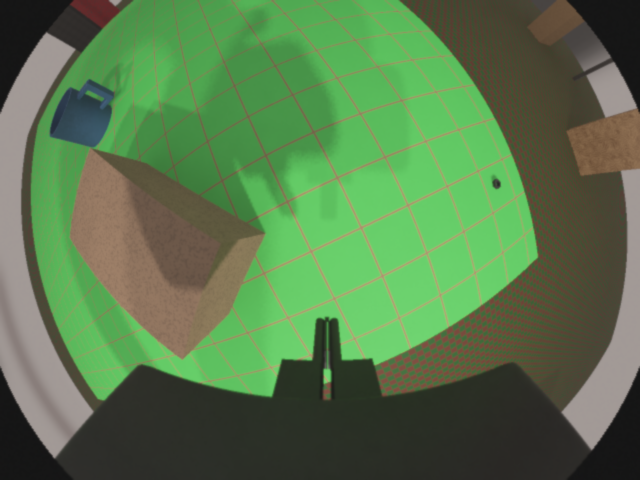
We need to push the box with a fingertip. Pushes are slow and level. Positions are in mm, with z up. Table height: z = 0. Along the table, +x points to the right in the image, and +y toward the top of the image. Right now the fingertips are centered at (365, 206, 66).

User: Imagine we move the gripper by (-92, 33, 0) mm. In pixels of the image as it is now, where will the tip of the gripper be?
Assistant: (178, 264)

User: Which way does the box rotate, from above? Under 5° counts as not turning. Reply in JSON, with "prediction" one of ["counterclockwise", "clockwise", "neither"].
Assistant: {"prediction": "neither"}
